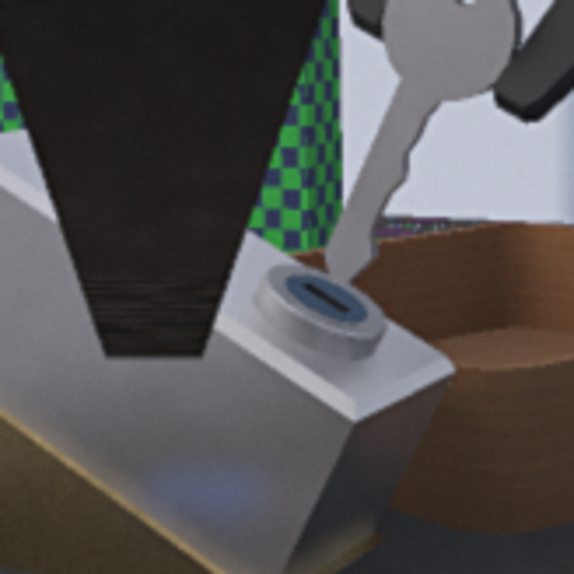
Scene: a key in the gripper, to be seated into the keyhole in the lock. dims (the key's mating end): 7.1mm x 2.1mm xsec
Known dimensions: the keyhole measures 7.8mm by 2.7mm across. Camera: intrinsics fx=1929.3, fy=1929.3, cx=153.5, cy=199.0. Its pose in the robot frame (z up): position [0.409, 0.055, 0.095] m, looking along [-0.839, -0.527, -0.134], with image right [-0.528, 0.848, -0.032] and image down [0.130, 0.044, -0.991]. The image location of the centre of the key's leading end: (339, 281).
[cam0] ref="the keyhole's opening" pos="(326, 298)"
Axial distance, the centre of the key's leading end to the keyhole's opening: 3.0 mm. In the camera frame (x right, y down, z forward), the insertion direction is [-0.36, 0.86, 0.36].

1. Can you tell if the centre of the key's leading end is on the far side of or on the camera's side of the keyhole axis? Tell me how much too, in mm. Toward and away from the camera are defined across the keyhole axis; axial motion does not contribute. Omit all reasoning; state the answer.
far side, 0.5 mm

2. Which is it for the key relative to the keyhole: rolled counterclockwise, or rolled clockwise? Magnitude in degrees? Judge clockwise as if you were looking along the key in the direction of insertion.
Hard to tell from this view: somewhere between 27.0 degrees clockwise and 6.0 degrees counterclockwise. A closer look or another angle would help.

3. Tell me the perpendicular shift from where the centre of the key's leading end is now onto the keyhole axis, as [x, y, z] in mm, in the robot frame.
[0.7, -0.4, 0.2]

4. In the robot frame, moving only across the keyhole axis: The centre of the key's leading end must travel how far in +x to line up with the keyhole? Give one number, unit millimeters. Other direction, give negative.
0.7

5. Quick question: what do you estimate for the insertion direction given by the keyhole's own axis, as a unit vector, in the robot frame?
[0.00, -0.46, -0.89]

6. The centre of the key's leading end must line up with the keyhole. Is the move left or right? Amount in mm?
left, 0.7 mm

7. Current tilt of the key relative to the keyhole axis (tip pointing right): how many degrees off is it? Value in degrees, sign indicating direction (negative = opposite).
1.1

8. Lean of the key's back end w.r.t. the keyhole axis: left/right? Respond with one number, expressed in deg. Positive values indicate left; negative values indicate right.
1.1
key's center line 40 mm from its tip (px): (449, 34)
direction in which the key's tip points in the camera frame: [-0.35, 0.87, 0.35]
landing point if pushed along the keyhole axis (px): (331, 299)
